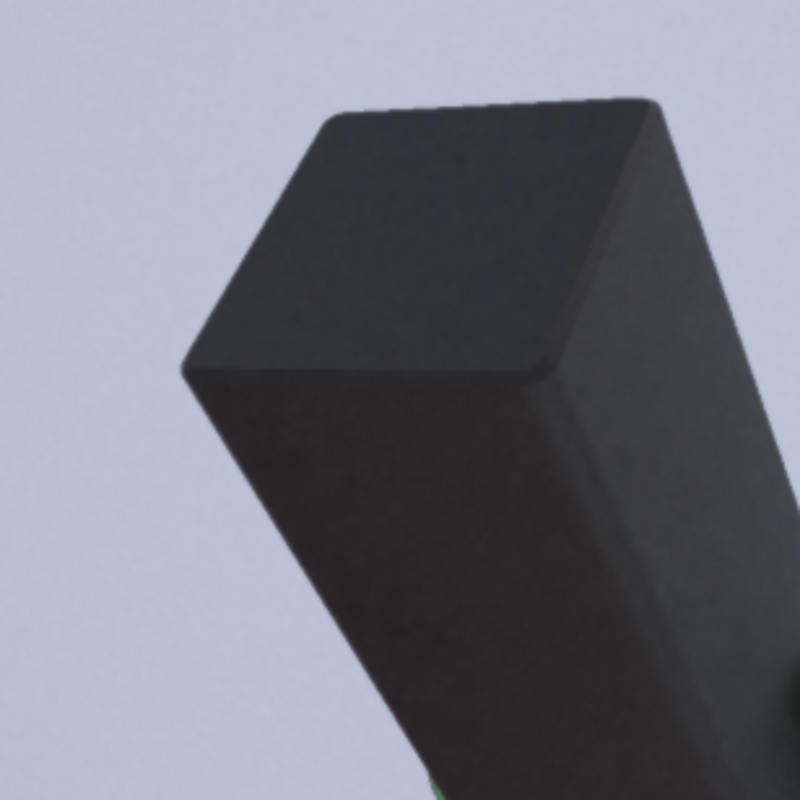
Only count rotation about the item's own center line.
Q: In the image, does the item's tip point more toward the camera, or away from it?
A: toward
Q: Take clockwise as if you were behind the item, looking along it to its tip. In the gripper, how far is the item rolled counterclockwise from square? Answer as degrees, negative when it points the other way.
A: 17
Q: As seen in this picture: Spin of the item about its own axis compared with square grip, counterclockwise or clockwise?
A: clockwise
